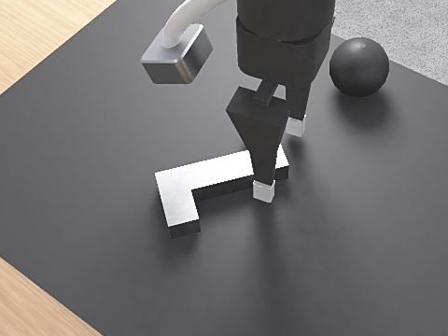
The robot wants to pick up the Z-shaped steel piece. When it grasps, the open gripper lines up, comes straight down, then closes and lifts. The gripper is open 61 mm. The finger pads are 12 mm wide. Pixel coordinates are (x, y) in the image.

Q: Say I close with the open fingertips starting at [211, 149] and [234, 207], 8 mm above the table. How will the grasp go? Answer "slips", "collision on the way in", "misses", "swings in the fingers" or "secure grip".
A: secure grip
